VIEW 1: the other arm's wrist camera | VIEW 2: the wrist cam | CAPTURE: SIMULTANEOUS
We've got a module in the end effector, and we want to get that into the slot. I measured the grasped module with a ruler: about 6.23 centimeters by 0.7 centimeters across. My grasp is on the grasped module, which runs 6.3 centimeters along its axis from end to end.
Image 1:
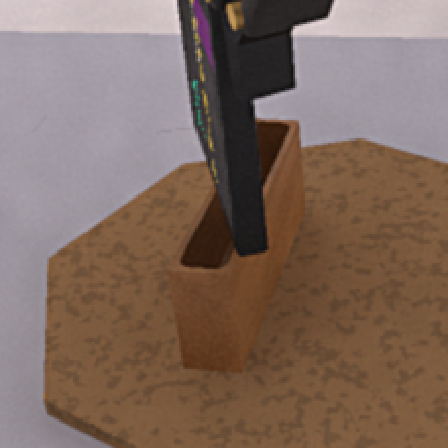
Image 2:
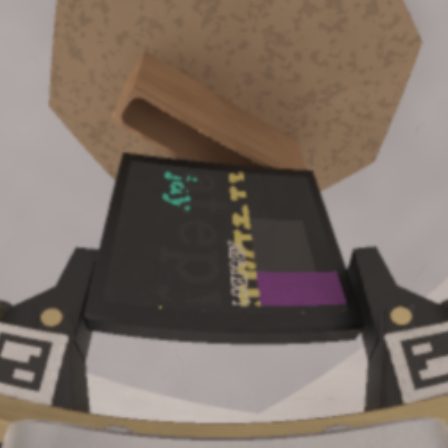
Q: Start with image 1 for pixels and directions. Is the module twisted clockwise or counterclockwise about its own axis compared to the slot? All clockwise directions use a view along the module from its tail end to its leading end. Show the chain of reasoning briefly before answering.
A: Across its leading end, its midline runs from (217, 185) to (238, 182)
Matched to the slot, that would run from (218, 183) to (238, 184)
So it's rolled about 26° counterclockwise
Final answer: counterclockwise
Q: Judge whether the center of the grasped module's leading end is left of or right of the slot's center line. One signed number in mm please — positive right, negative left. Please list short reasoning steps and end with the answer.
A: Leading end at (228, 184), slot at (240, 187)
Gap along the axis ≈ 2.5 mm
Pushed straight in, it lands at (229, 192)
Its miss has a component of 11.3 px left
Scale that way ≈ 4.08 px/mm
Offset = 11.3 / 4.08 = 2.8 mm
Final answer: -2.8
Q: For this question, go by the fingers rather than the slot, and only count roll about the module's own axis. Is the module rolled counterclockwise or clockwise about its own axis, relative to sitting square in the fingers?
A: clockwise
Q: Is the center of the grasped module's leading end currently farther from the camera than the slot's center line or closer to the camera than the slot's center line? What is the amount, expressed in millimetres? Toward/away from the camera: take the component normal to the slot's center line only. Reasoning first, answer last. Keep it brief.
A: Image 1: leading end at (228, 184), slot at (240, 187)
Image 2: leading end at (218, 170), slot at (215, 158)
Let g be the gap along the axis, d the offset away from image 1's camera, and s the offset to the right in image 1
s ≈ -2.8 mm
In image 1 it looks 1.2 mm out along the axis: 0.85 g + 0.53 d = 1.2
In image 2 it looks 0.8 mm across the axis (right is positive): -0.96 d + 0.28 s = 0.8
Solving: g = 2.4 mm, d = -1.6 mm
Final answer: 1.6 mm closer
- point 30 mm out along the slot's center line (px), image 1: (227, 79)
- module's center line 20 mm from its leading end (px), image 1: (219, 113)
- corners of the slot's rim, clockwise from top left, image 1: (252, 120), (292, 123), (225, 270), (176, 266)
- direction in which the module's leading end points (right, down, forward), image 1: [0.02, 0.83, 0.55]
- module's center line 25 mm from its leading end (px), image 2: (221, 223)
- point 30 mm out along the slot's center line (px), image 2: (217, 222)
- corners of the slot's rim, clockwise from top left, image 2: (135, 93), (305, 188), (285, 208), (117, 119)
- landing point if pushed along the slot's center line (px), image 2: (218, 165)
